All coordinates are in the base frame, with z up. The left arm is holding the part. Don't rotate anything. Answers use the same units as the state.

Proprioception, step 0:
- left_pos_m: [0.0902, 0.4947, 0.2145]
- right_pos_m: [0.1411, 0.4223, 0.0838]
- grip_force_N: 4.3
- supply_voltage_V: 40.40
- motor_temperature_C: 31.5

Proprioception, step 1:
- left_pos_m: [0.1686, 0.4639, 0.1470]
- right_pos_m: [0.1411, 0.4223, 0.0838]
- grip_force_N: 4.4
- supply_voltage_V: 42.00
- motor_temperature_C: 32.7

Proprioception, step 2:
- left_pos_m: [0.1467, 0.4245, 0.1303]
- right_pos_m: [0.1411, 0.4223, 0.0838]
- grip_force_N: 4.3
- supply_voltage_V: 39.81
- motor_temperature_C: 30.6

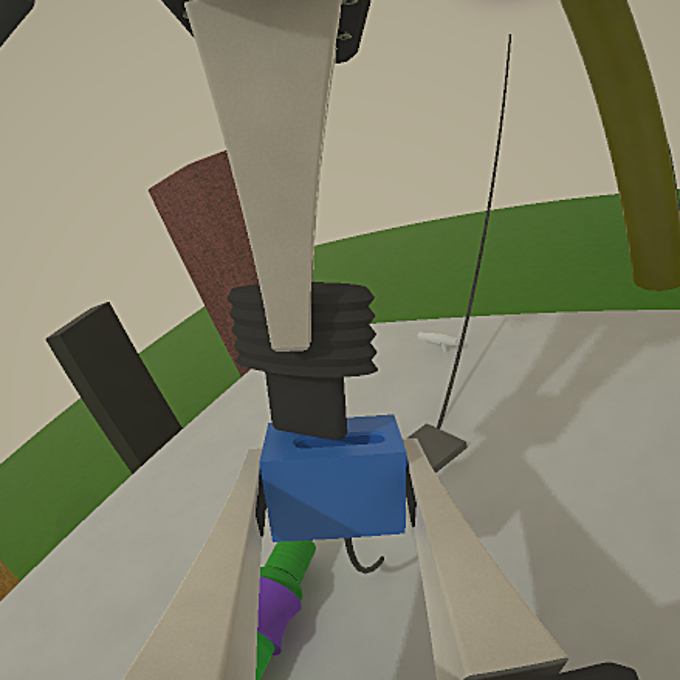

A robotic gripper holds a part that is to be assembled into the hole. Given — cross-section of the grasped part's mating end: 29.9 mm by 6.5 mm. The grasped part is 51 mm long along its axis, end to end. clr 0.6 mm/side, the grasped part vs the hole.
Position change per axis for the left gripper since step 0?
[0.0565, -0.0702, -0.0842]
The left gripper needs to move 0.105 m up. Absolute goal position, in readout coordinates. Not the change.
[0.1467, 0.4245, 0.2353]
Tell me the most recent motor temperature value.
30.6 C
